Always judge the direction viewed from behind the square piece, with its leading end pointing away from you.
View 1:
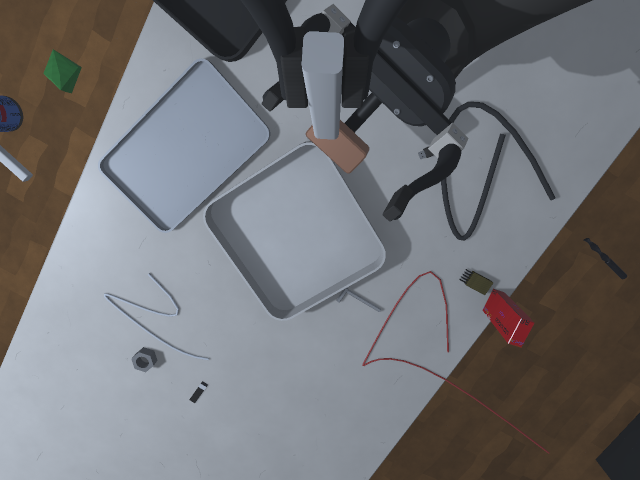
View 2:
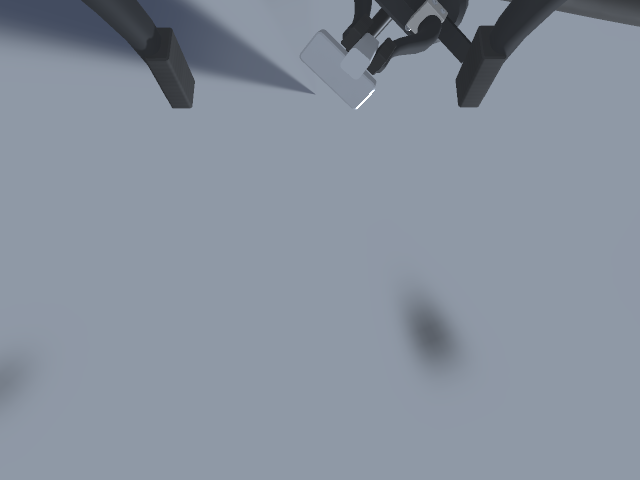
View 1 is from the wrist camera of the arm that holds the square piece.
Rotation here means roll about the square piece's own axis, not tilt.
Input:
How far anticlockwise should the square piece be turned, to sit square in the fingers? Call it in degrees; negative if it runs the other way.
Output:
4
